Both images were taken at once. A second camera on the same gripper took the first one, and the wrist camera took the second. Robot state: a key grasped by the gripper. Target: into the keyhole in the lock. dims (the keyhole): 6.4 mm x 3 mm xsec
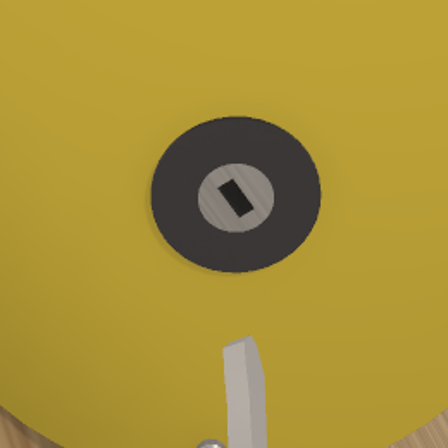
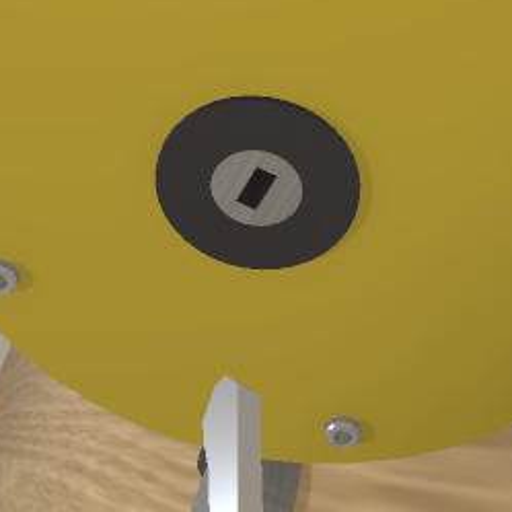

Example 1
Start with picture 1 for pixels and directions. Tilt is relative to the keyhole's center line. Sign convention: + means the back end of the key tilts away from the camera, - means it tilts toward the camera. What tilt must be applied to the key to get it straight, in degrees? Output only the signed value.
-7
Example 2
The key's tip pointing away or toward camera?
toward
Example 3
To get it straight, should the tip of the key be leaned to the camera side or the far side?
Lean it 7° to the far side.
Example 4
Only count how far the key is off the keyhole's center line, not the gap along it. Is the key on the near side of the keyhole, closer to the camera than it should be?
No
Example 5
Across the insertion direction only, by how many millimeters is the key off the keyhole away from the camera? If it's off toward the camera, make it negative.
+1.2 mm
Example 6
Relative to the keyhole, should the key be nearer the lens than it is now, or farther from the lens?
Nearer
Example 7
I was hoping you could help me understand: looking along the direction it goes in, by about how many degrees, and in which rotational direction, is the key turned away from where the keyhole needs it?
9° clockwise
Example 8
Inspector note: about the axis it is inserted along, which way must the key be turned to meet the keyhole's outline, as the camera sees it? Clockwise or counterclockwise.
counterclockwise
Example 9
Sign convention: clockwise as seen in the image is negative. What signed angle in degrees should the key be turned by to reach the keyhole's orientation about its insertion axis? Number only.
9
